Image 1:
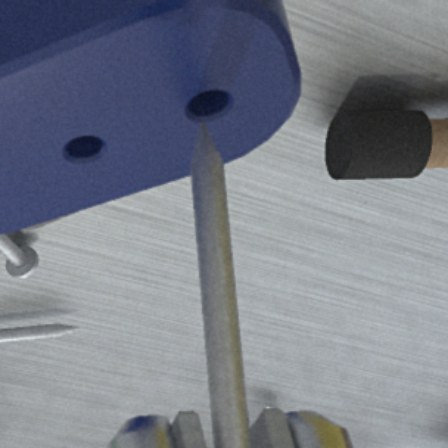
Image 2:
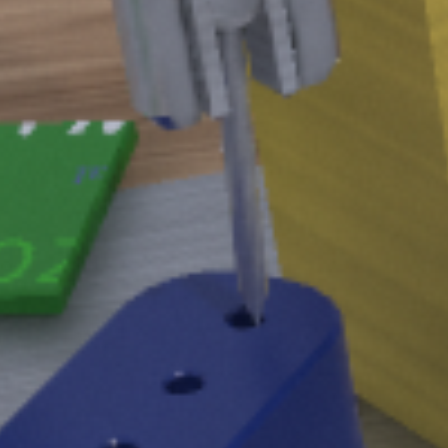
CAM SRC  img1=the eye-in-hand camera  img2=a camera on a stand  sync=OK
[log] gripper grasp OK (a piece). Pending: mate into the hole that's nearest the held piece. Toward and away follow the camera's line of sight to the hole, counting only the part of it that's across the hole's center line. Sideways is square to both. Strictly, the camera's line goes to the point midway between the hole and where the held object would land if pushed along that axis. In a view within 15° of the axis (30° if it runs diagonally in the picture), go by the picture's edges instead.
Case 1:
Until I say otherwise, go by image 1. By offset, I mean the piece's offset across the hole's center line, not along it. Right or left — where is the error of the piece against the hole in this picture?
Left
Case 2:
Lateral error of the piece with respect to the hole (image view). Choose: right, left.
Left
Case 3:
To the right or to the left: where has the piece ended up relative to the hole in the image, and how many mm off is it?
To the left, 0.8 mm
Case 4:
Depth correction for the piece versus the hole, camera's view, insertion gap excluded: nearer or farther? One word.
nearer
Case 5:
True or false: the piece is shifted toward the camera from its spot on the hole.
False
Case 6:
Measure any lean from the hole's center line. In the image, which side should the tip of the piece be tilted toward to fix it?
Left
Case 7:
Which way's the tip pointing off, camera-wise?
Toward the camera.
